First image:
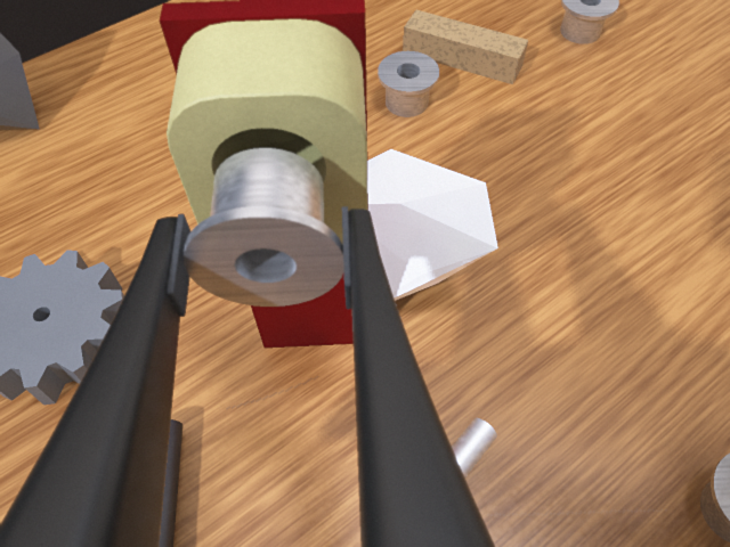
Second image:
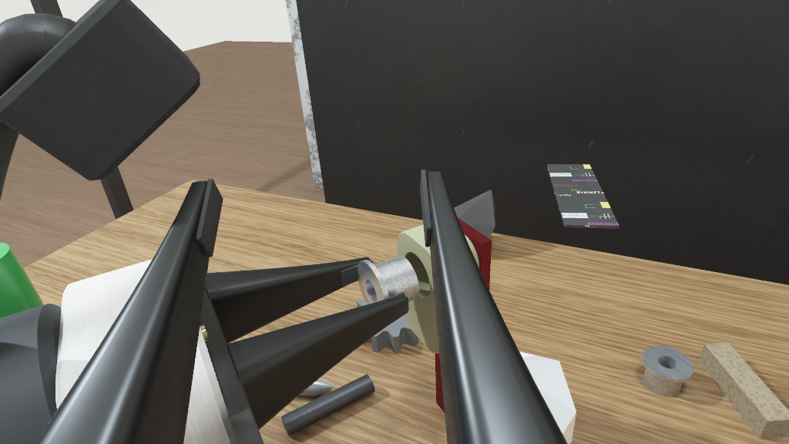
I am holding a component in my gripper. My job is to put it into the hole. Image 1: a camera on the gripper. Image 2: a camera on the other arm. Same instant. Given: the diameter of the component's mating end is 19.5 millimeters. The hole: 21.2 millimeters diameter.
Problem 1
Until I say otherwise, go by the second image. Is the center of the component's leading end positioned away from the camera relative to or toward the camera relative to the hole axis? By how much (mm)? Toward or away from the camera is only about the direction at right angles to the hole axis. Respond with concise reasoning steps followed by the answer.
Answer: The second image: leading end at [407, 277], hole at [416, 275]
The first image: leading end at [269, 186], hole at [269, 169]
Let g be the gap along the axis, d the offset away from the second image's camera, and s the offset downward in the second image
s ≈ -0.5 mm
In the second image it looks 4.1 mm out along the axis: 0.91 g + 0.41 d = 4.1
In the first image it looks 0.1 mm across the axis (right is positive): -0.65 d + 0.76 s = 0.1
Solving: g = 4.8 mm, d = -0.7 mm
Answer: toward, 0.7 mm
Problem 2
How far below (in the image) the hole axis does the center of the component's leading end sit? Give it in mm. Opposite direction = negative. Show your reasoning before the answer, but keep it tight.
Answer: Leading end at [407, 277], hole at [416, 275]
Gap along the axis ≈ 4.9 mm
Pushed straight in, it lands at [417, 273]
Its miss has a component of 1.2 px up in the image
Scale that way ≈ 2.33 px/mm
Offset = 1.2 / 2.33 = 0.5 mm
Answer: -0.5
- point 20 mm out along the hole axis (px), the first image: [265, 258]
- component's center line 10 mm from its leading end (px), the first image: [267, 230]
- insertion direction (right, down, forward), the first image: [-0.05, -0.83, 0.55]
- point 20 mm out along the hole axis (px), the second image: [375, 291]
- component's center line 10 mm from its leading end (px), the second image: [386, 285]
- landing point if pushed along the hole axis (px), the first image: [270, 166]
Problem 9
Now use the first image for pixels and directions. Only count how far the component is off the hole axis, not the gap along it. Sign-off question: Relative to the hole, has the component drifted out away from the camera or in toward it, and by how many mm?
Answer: In toward the camera, 0.9 mm
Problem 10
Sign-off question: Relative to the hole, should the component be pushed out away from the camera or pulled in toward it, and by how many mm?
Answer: Out away from the camera, 0.9 mm
